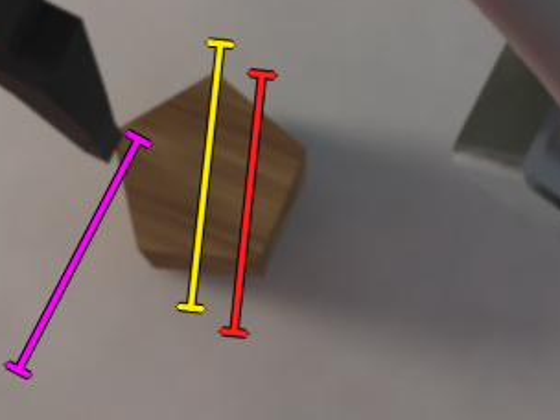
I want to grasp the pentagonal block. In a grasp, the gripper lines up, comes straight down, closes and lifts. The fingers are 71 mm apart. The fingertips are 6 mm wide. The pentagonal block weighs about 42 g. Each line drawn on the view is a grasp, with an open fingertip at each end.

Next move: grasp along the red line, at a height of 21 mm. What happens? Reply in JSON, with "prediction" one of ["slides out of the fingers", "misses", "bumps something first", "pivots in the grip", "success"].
{"prediction": "success"}
